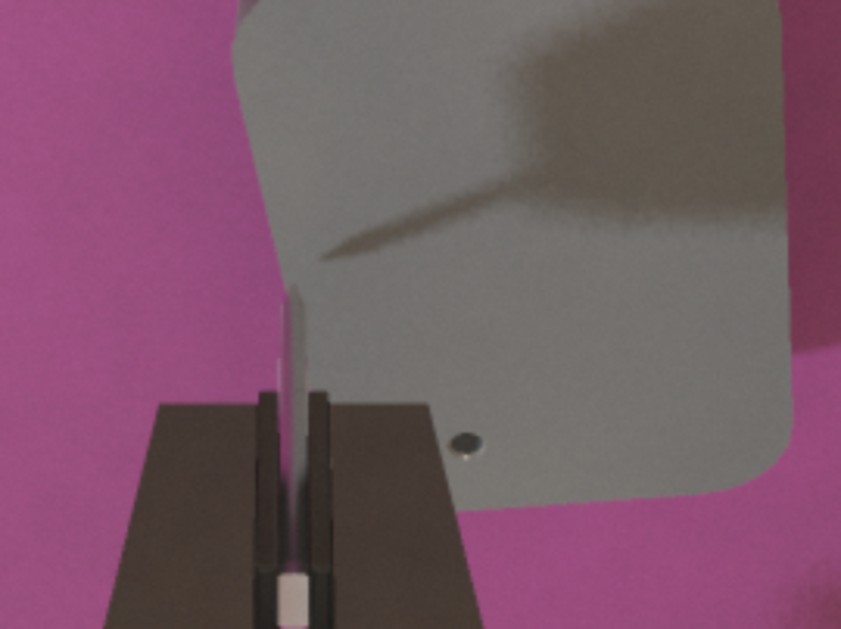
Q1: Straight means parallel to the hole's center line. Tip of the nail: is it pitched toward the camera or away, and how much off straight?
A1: Away, 10°
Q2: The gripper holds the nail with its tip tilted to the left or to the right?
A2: The tip is tilted to the left.
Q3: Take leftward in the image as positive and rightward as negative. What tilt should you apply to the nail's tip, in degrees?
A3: -3°
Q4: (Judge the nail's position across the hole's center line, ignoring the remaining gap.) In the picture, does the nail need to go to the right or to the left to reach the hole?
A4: It needs to go to the right.
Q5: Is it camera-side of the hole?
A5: Yes.
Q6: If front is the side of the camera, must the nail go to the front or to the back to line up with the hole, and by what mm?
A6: To the back, 18.2 mm.
